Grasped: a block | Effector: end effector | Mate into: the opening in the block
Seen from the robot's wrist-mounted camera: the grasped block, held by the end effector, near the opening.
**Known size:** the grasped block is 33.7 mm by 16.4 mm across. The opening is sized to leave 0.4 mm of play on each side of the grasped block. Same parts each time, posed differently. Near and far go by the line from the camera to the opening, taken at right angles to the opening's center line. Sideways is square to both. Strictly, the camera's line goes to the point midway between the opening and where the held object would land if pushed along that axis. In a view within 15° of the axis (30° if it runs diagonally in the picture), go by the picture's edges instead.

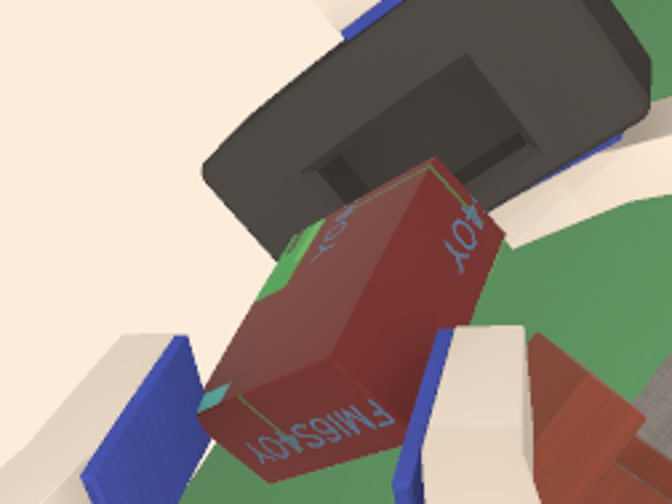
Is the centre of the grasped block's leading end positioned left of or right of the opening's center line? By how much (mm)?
2.3 mm right
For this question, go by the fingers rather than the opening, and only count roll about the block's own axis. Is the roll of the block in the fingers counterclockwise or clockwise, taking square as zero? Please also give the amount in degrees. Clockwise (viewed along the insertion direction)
34 degrees counterclockwise
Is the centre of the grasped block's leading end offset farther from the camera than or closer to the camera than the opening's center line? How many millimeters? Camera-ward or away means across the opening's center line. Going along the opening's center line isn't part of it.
2.5 mm farther
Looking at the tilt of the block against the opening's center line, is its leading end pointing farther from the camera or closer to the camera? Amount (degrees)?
15 degrees closer
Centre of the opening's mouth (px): [416, 161]

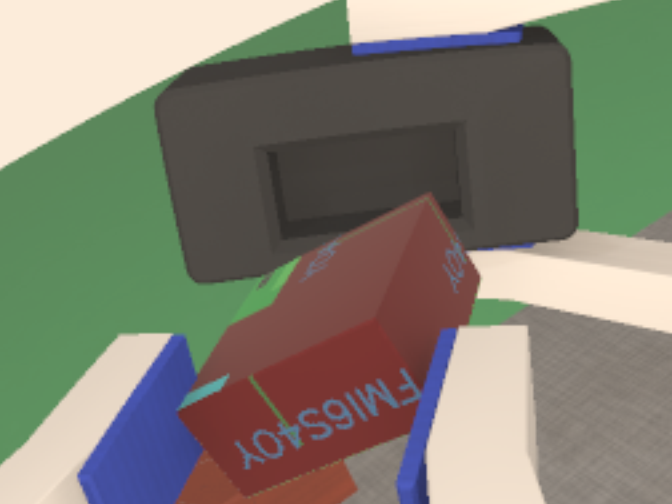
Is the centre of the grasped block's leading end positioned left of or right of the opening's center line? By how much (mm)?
1.9 mm right
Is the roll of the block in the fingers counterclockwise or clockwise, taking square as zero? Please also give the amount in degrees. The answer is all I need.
24 degrees counterclockwise
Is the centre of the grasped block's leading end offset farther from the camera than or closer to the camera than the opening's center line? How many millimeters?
6.8 mm farther
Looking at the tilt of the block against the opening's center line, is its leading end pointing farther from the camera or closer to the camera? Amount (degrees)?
6 degrees closer
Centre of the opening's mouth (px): [365, 188]

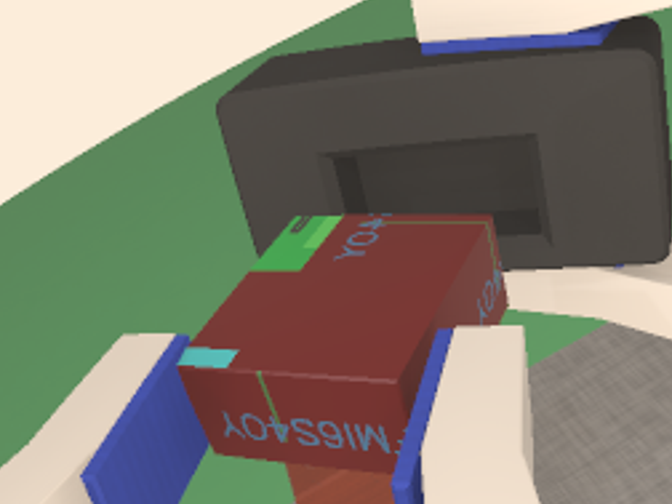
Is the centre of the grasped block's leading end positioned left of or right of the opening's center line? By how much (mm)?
0.1 mm left
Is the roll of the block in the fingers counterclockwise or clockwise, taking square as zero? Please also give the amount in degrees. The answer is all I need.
4 degrees counterclockwise
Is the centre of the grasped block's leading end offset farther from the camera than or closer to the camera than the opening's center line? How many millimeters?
4.0 mm farther
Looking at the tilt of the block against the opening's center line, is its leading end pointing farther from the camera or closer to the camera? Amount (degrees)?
7 degrees closer
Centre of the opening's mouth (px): [433, 200]

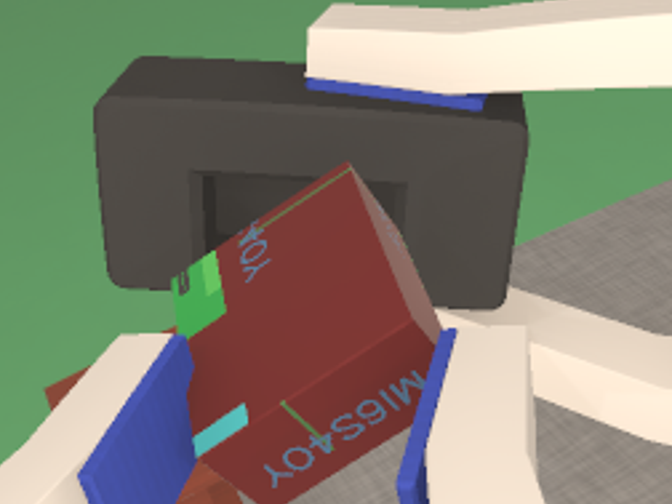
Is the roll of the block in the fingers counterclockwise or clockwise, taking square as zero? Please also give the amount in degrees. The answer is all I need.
19 degrees counterclockwise
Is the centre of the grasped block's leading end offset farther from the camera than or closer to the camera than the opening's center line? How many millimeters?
4.9 mm closer
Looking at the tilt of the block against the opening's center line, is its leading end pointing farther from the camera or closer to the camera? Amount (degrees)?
1 degree closer
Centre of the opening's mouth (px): [295, 230]

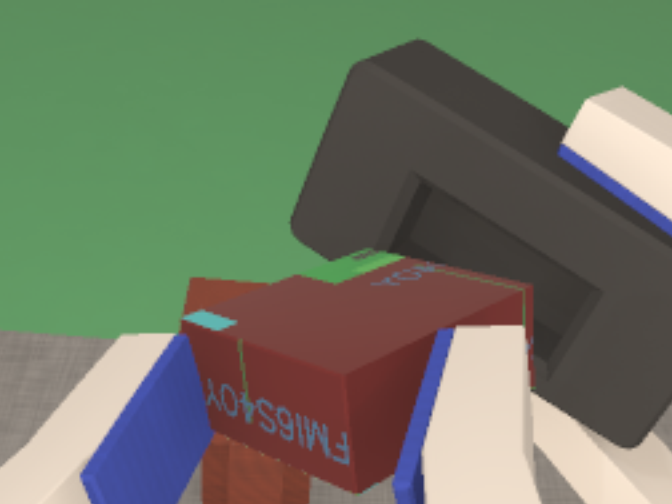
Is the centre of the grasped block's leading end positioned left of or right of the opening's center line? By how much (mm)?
0.3 mm right
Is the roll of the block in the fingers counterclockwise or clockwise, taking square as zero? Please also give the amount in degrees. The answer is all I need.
3 degrees clockwise
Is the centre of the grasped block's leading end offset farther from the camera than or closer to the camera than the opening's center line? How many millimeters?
0.2 mm farther
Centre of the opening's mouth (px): [479, 277]

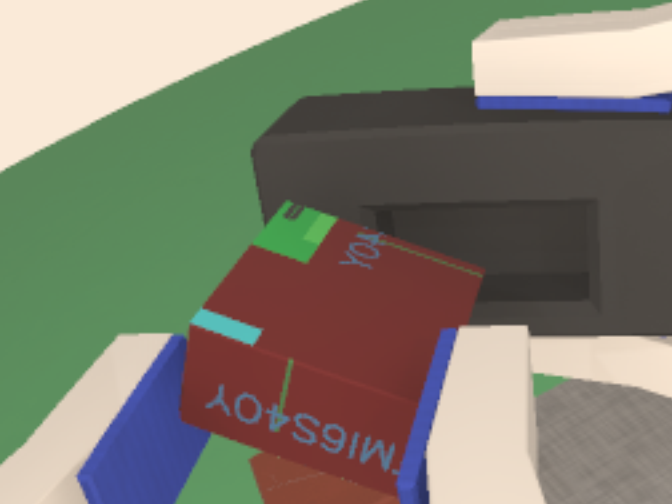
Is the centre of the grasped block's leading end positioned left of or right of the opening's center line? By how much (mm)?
15.4 mm left
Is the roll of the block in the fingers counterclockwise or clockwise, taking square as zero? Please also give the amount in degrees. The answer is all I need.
22 degrees clockwise
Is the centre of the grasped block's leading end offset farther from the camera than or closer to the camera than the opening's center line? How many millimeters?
8.0 mm farther
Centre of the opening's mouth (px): [481, 261]

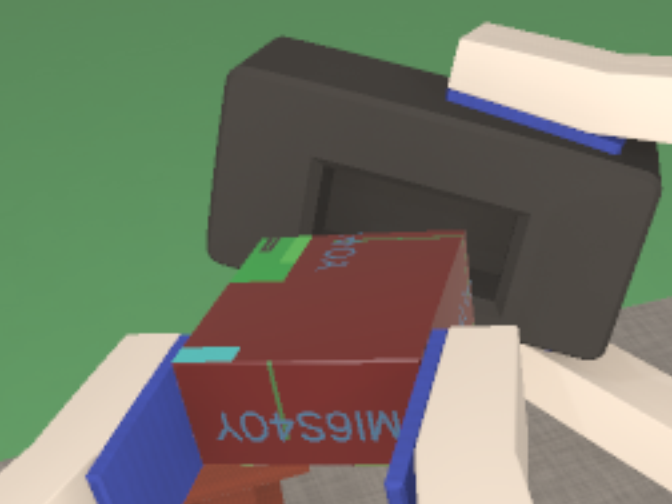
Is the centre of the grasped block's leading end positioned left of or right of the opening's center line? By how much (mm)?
3.1 mm left
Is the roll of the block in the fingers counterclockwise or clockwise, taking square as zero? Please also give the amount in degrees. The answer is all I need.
0 degrees
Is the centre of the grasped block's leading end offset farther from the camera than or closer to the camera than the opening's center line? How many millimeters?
3.4 mm farther
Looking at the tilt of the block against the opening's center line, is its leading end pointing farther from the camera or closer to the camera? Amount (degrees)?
1 degree farther
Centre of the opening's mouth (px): [407, 239]

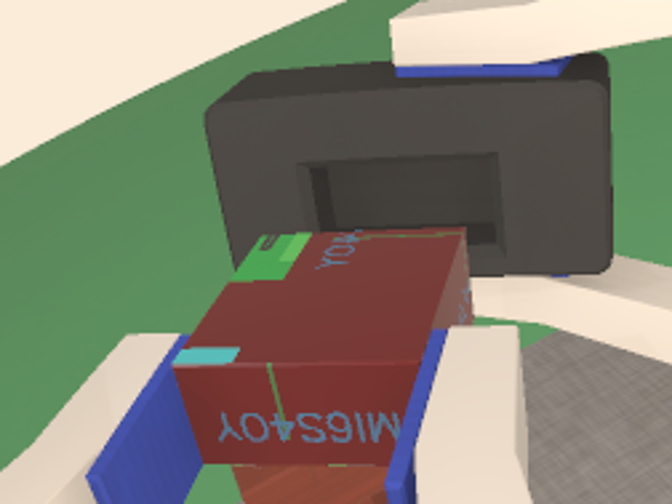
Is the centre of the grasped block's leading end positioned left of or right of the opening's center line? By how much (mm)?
0.0 mm
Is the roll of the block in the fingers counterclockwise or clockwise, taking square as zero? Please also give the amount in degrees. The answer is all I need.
0 degrees
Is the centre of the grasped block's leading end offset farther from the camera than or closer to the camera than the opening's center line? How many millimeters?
0.0 mm
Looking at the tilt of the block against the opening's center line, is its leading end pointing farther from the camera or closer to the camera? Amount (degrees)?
0 degrees
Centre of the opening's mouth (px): [400, 210]
